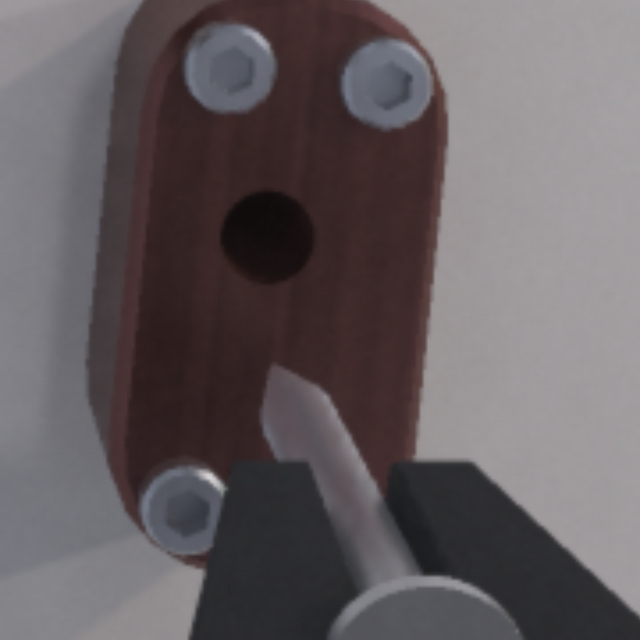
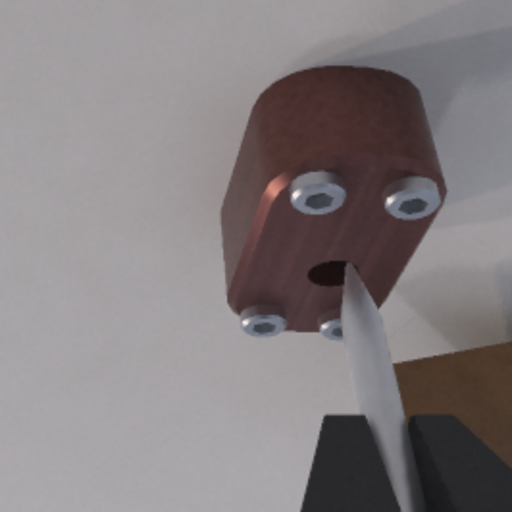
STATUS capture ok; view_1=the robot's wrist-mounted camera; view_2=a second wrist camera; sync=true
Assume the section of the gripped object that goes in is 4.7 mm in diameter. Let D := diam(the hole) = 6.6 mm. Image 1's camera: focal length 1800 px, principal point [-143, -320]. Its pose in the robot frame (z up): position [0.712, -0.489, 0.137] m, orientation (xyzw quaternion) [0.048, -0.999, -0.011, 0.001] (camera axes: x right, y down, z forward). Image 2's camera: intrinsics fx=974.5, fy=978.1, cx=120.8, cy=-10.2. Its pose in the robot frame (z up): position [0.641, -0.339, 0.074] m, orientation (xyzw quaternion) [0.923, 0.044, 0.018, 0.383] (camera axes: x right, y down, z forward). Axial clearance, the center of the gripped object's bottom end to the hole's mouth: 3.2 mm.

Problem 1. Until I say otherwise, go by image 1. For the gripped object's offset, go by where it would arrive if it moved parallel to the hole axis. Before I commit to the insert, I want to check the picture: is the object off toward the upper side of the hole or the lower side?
It's off toward the lower side in the picture.
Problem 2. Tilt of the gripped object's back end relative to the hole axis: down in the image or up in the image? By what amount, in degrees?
Down, 1.5°
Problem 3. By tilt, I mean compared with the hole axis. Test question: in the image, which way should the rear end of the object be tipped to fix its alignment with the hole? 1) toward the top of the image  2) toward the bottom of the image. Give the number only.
1
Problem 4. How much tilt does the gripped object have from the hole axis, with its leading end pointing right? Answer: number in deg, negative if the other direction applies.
+1.3
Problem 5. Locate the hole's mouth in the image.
[267, 237]
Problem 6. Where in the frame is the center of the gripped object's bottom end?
[274, 369]
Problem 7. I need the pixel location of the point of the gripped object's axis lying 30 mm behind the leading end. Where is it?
[395, 618]
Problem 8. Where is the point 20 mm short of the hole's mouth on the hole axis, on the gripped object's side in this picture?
[344, 349]
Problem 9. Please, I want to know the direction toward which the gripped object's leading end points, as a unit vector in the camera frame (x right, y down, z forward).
[0.02, -0.05, 1.00]
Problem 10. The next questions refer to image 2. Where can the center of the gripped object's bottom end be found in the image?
[349, 264]
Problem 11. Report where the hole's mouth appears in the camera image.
[333, 273]
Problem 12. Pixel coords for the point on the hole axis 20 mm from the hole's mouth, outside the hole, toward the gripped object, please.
[360, 434]
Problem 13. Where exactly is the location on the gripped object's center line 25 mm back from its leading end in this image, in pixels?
[396, 484]
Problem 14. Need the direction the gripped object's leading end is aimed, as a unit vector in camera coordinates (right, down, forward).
[-0.02, -0.69, 0.72]
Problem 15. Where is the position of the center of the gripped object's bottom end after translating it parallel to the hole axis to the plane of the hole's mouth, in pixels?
[344, 240]
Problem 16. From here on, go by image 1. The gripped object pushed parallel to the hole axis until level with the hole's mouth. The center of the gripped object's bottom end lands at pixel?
[264, 351]
